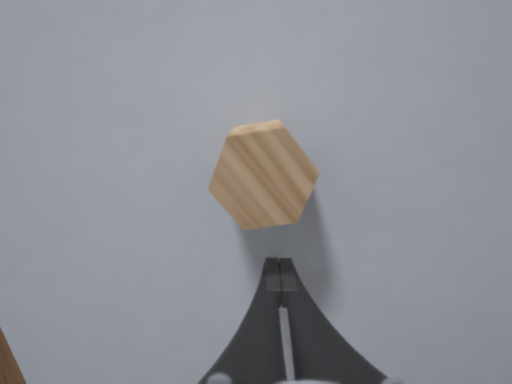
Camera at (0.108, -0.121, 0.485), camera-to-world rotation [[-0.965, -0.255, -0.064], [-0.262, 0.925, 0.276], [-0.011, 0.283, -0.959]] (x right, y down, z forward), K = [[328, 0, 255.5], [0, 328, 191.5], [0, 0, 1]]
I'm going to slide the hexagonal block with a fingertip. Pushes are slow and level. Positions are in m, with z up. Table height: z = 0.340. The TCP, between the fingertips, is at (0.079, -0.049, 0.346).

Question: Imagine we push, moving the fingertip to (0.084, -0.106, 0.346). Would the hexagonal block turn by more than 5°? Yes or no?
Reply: Yes
